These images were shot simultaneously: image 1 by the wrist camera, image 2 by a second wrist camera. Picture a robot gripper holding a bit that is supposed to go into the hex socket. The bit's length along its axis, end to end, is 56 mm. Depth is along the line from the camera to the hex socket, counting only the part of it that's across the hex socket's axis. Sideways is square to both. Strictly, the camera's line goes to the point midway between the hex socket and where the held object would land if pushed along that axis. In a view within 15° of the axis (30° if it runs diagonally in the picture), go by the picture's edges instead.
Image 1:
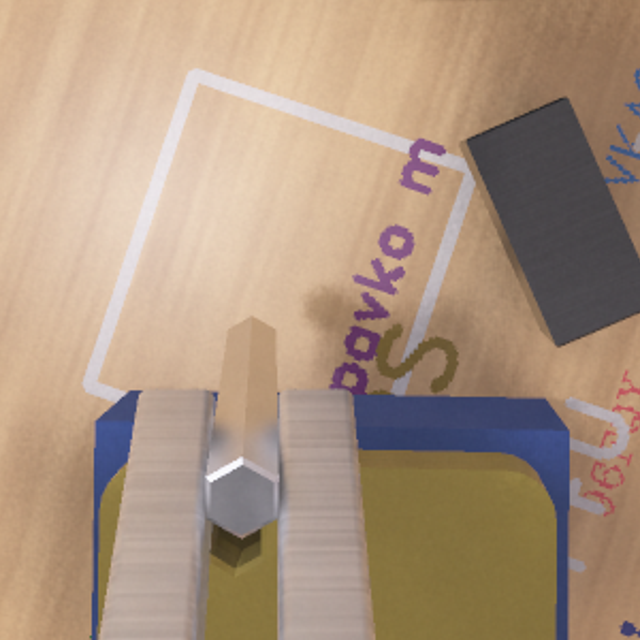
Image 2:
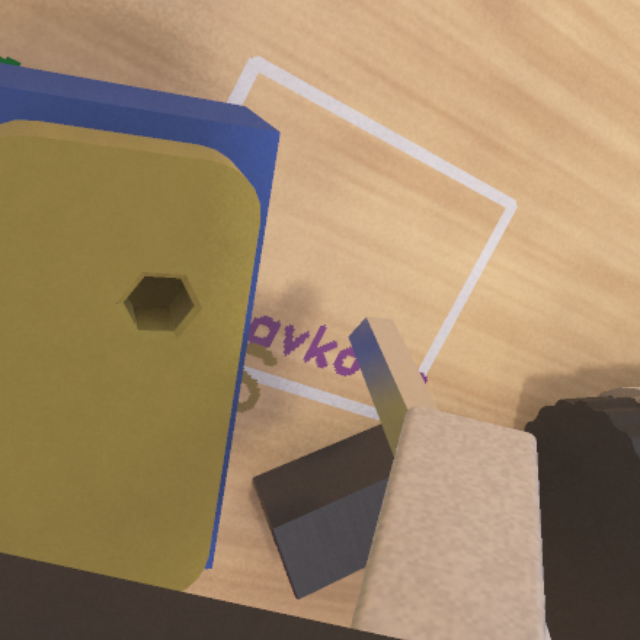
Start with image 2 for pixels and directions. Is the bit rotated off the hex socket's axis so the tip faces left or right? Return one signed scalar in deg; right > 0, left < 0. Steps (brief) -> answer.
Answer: Tip at x=374, y=337
10 mm back along its center line: x=389, y=372
If it were straight, that would be at x=398, y=366
The difference has a component of 11.0 px left
At about 7.77 px/mm, that's 11.0 / 7.77 = 1.4 mm
Its back end leans asin(1.4 / 10) = 8° that way, so its tip points right
Final answer: 8

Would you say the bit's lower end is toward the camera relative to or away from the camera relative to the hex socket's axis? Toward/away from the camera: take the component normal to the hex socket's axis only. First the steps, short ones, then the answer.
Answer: Image 2: tip at x=374, y=337, hex socket at x=160, y=306
Image 1: tip at x=251, y=342, hex socket at x=235, y=541
Let g be the gap along the axis, d the offset away from image 2's camera, and s the offset to the right in image 2
s ≈ 21.2 mm
In image 2 it looks 11.9 mm out along the axis: 0.36 g + 0.9 d - 0.25 s = 11.9
In image 1 it looks -24.7 mm out along the axis: 0.32 g - 0.79 d - 0.52 s = -24.7
Solving: g = 2.2 mm, d = 18.2 mm
Final answer: away
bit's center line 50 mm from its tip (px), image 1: x=243, y=475
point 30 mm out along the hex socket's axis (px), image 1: x=202, y=624
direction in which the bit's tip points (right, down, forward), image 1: [-0.05, -0.09, 1.00]
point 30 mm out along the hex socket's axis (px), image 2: x=193, y=418
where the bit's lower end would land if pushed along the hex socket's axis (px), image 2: x=368, y=331
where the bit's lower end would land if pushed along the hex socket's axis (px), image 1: x=253, y=339

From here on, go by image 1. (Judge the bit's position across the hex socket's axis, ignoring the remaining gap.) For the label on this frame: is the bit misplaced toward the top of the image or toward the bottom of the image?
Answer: Top

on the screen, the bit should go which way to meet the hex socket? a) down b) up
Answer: a

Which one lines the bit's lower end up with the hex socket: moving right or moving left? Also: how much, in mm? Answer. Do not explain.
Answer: left, 2.5 mm

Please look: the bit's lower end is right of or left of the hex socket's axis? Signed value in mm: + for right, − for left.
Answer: 2.5
